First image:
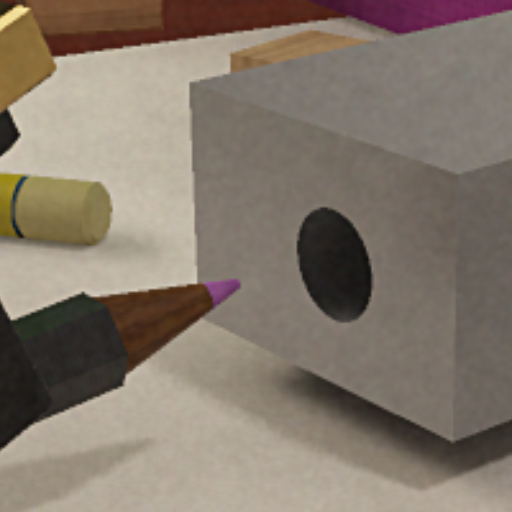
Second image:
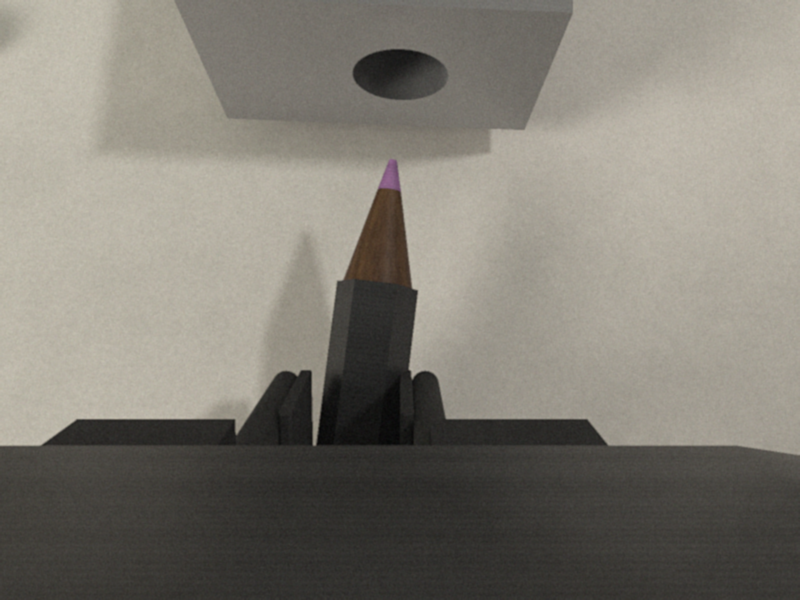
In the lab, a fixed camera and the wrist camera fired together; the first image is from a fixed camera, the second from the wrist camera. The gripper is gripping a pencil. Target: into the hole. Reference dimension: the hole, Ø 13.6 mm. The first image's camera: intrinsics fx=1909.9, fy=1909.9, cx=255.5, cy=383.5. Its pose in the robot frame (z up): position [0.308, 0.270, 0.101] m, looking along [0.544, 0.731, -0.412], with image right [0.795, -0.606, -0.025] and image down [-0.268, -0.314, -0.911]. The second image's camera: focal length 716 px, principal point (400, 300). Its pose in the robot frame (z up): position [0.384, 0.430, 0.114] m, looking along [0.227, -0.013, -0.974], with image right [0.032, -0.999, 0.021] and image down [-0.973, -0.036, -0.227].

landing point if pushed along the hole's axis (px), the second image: (396, 72)
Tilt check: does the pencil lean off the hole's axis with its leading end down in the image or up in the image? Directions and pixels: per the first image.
up
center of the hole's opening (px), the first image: (333, 265)
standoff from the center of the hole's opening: 13.3 mm
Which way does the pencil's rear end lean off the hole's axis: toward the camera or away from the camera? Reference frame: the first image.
away
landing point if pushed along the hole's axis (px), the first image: (330, 255)
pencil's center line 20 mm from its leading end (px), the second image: (375, 305)
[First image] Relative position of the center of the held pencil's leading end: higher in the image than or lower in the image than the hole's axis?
higher
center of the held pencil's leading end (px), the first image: (237, 283)
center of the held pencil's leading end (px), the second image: (393, 160)
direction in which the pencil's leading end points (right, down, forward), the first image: [0.83, -0.37, 0.42]
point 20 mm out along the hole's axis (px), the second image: (395, 209)
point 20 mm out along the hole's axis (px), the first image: (192, 308)
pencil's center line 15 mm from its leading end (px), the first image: (121, 331)
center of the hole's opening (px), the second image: (400, 76)
